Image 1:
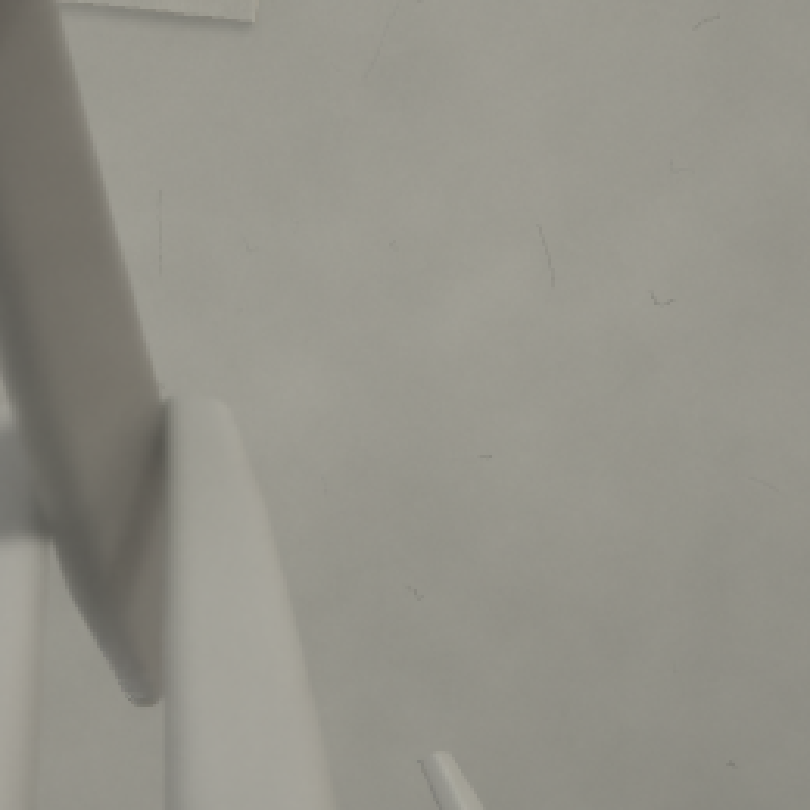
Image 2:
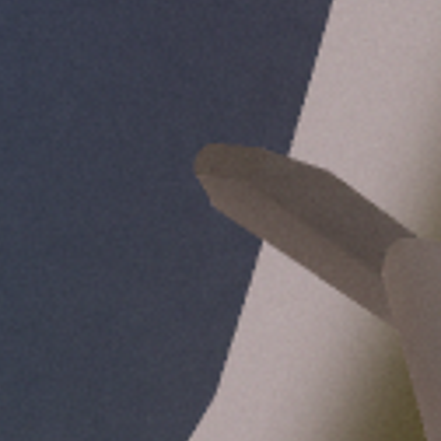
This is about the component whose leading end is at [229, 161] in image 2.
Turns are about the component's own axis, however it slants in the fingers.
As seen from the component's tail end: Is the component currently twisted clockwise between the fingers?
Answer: yes
